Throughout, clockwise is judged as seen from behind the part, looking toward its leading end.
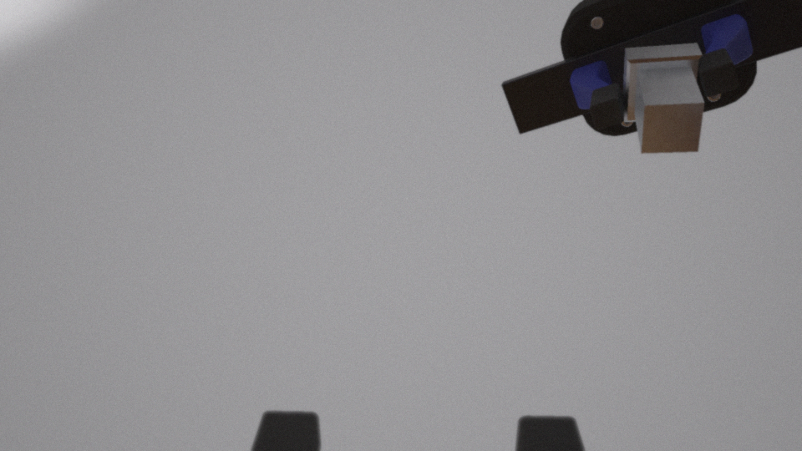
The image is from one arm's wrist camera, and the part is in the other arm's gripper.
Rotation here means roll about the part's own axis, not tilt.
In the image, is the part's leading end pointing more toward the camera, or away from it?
Toward
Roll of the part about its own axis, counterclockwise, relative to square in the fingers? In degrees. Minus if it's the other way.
18
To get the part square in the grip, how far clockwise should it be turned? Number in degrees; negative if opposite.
18
